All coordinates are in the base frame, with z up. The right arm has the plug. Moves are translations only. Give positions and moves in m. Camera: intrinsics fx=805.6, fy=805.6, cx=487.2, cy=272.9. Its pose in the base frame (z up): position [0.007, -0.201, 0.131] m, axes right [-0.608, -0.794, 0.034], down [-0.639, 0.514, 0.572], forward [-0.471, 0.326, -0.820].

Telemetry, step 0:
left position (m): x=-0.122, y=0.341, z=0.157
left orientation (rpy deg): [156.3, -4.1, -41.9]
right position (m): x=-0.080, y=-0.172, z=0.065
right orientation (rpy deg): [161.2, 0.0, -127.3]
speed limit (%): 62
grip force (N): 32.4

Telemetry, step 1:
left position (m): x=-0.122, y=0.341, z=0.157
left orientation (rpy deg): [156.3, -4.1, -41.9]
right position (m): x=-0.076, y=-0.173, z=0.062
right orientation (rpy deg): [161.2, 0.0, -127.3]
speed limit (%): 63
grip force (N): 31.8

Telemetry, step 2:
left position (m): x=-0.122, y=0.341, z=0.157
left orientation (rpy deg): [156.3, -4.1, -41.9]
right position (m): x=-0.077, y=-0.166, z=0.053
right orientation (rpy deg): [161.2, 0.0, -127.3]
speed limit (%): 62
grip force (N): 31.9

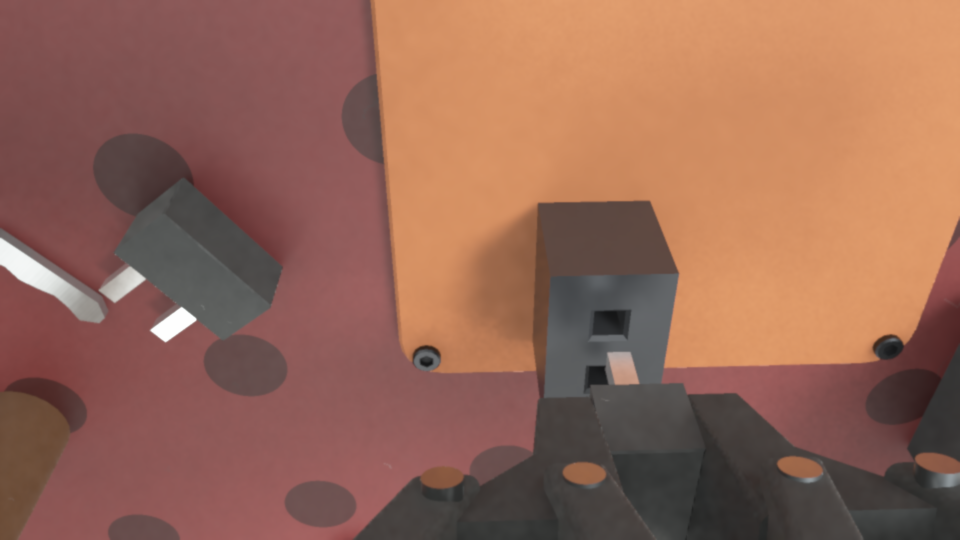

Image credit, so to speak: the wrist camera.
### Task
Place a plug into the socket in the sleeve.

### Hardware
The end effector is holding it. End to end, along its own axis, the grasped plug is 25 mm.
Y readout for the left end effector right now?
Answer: 0.341 m

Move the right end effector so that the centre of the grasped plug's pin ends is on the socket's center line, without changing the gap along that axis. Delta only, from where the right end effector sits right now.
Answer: x=0.000, y=0.000, z=0.000

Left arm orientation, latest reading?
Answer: [156.3, -4.1, -41.9]

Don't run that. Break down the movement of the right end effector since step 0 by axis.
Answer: x=0.003, y=0.006, z=-0.012
